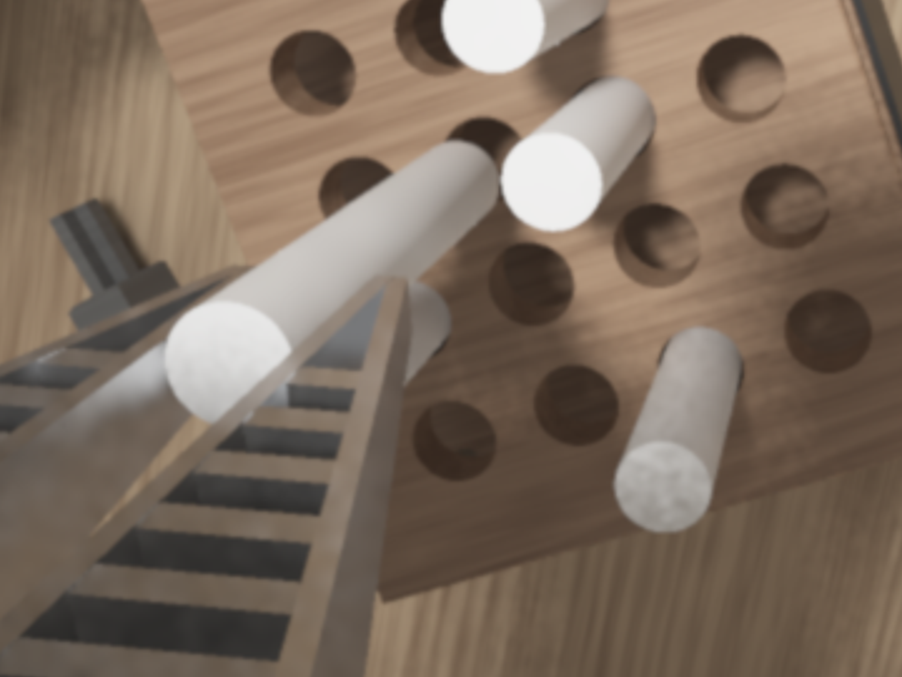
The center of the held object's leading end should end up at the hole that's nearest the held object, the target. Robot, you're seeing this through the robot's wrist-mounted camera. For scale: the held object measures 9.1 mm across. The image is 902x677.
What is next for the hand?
It's lined up and straight, so push it straight in.

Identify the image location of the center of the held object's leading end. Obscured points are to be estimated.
x=461, y=179

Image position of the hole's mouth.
x=485, y=159

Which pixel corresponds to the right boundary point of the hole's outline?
x=528, y=160

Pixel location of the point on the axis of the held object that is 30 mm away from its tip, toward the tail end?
x=289, y=316

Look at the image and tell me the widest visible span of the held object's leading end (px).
76 px

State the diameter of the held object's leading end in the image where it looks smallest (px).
71 px

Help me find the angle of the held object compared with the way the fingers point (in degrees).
9 degrees

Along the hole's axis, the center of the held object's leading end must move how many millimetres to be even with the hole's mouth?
6 mm

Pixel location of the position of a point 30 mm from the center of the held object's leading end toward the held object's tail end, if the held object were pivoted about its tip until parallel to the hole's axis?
x=290, y=316

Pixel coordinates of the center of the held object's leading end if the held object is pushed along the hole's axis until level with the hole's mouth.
x=482, y=162
